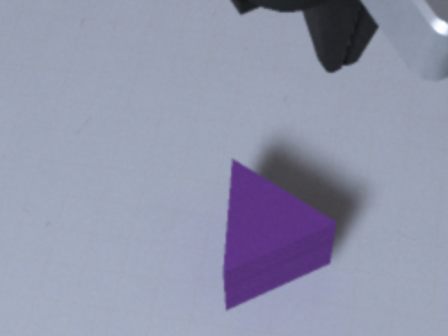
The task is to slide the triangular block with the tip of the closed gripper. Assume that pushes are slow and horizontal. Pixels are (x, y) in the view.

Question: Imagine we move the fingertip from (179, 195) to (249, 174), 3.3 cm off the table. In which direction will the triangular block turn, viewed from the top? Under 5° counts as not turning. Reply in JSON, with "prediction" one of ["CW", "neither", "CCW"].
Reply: {"prediction": "CW"}
